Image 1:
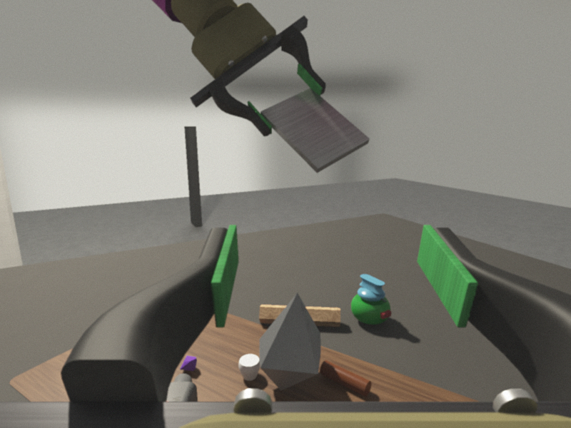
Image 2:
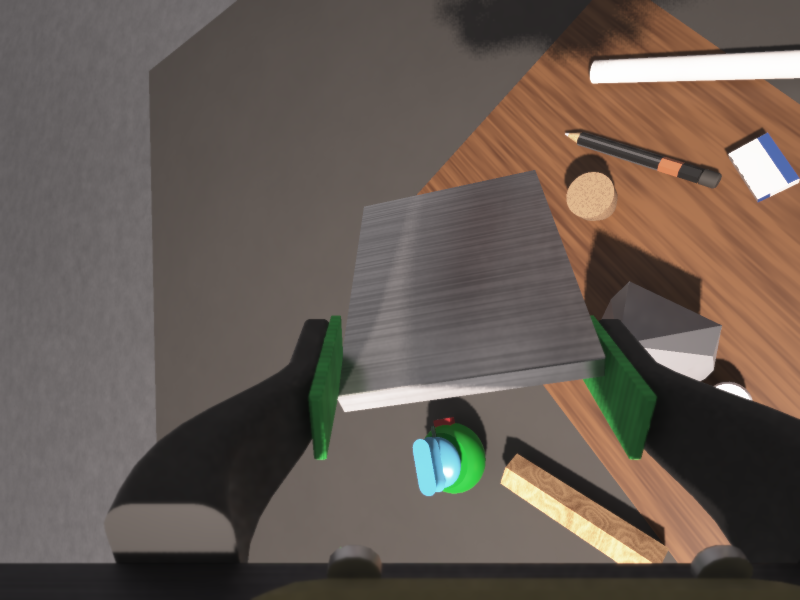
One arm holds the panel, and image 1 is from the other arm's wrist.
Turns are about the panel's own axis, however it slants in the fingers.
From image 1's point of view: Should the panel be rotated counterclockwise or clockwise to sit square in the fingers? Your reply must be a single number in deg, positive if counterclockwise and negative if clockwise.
15
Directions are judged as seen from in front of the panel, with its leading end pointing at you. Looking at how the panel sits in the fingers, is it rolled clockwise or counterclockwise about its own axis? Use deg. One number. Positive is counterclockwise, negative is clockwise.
-15
